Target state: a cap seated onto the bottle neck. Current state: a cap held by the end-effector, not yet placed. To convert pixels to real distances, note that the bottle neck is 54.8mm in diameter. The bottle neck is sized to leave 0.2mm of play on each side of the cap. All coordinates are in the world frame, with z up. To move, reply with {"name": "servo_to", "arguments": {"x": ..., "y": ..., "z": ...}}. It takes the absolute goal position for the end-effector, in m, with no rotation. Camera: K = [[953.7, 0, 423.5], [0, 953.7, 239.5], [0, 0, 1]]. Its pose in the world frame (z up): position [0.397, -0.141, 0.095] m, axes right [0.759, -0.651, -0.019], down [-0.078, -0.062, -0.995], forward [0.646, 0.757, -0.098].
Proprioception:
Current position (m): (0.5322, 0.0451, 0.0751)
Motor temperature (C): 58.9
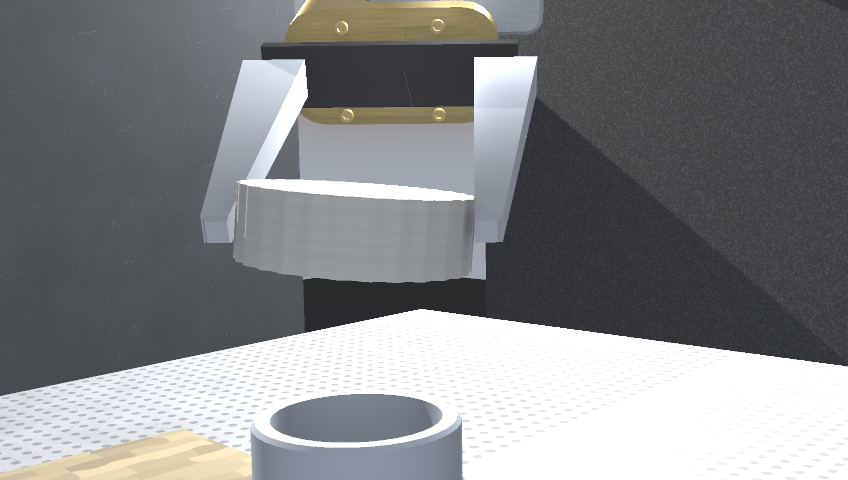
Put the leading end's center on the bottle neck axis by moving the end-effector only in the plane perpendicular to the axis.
{"name": "servo_to", "arguments": {"x": 0.5330, "y": 0.0464, "z": 0.0751}}
